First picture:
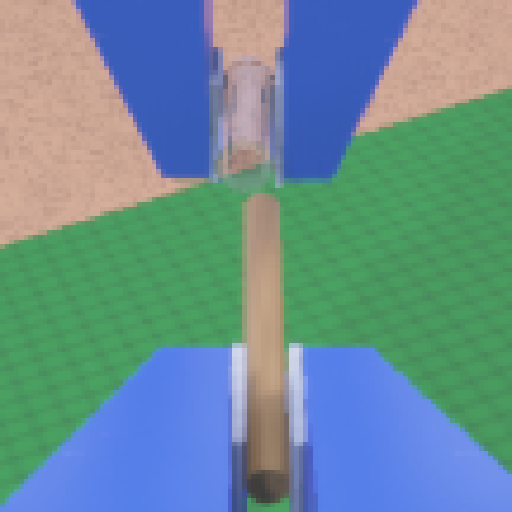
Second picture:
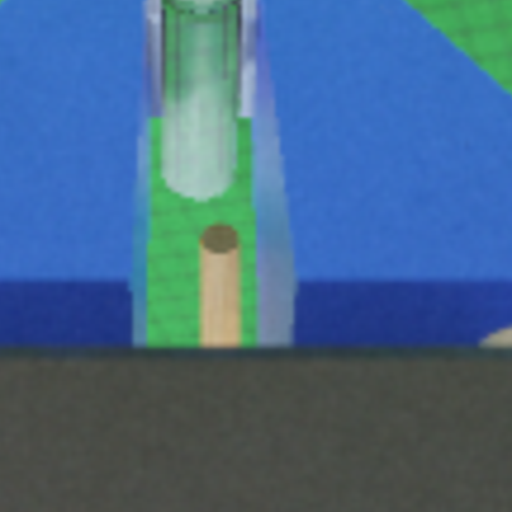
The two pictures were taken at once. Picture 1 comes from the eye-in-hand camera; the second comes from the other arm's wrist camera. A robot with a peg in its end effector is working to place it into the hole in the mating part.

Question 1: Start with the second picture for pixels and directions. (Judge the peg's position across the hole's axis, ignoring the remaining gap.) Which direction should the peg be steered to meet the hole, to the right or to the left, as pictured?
It should be steered to the left.
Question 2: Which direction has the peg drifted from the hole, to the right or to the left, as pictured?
It has drifted to the right.
